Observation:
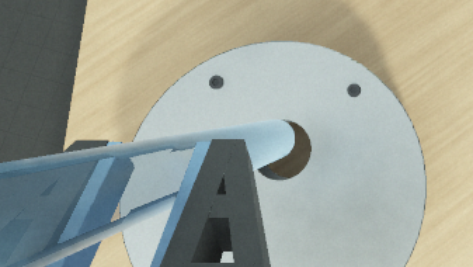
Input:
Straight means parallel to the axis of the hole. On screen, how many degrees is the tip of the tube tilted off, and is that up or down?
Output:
4°, up
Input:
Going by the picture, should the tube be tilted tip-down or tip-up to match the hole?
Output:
tip-down
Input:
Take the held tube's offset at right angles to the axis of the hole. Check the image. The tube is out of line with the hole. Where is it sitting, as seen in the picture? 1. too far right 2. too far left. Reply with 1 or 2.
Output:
1
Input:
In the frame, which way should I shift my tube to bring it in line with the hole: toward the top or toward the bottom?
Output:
bottom
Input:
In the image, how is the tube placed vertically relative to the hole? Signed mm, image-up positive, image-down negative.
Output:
+2.6 mm
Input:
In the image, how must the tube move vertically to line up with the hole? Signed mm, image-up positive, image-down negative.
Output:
-2.6 mm
